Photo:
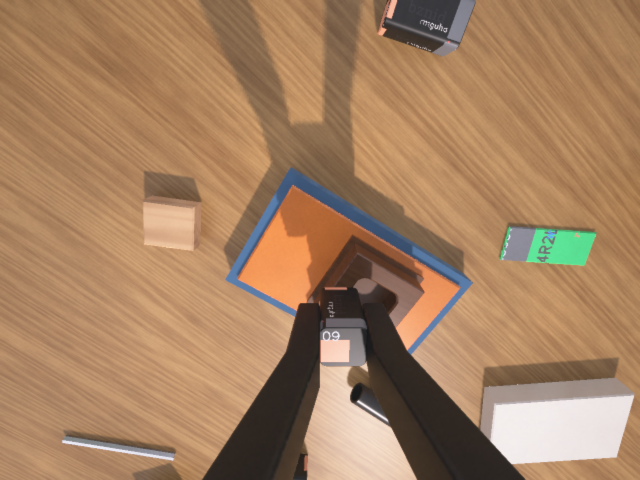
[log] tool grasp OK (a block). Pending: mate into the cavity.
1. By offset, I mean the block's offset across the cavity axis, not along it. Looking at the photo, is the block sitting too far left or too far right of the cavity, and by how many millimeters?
Too far left, 10.9 mm
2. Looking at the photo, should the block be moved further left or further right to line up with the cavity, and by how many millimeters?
Further right, 10.9 mm
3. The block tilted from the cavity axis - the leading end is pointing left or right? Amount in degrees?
0 degrees
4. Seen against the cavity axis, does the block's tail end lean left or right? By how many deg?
0 degrees
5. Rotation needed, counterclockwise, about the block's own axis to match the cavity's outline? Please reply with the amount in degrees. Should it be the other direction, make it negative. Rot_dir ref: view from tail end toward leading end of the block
-32
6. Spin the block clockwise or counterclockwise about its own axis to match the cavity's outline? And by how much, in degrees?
clockwise, 32 degrees
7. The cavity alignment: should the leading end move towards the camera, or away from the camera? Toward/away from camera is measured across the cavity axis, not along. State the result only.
away
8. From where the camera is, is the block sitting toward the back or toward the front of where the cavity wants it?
front
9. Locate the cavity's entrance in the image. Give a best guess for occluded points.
(368,304)
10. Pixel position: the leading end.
(338,303)
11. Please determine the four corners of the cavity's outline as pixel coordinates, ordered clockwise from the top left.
(362,275), (400,297), (374,331), (336,310)
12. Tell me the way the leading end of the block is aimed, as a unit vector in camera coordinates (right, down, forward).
[0.00, -0.32, 0.95]
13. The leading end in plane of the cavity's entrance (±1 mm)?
yes
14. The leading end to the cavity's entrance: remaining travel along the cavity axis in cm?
0.02 cm
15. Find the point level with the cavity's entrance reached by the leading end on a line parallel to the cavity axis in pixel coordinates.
(338,303)
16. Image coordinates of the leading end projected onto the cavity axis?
(368,304)
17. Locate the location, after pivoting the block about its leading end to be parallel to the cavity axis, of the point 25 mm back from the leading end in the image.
(343,347)
